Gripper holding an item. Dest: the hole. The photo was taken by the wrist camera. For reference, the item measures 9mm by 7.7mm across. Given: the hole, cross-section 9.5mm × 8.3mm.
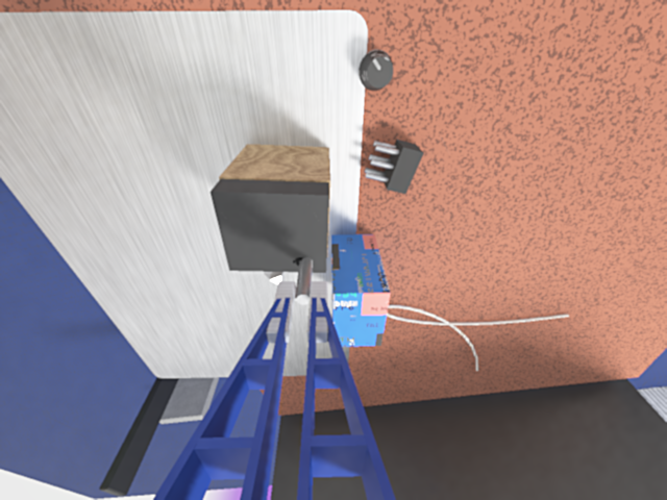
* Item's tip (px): (307, 262)
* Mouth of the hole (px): (300, 262)
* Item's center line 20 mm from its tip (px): (305, 279)
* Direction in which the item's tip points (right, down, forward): [-0.02, -0.52, 0.85]
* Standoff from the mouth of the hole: 0.5 mm
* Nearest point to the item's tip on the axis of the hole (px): (300, 262)
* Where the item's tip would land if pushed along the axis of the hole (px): (307, 261)
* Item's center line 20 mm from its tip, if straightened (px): (305, 281)

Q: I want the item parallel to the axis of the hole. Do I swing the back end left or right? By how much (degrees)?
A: 0°

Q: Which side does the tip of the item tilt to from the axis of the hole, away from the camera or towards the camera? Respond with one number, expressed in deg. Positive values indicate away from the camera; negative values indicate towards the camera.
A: 5

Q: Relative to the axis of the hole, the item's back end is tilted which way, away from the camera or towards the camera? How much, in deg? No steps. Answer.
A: 5° towards

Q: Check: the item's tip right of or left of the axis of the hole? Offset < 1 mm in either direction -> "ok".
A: Right

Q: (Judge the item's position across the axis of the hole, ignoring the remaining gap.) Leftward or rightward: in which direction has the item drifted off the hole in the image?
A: Rightward
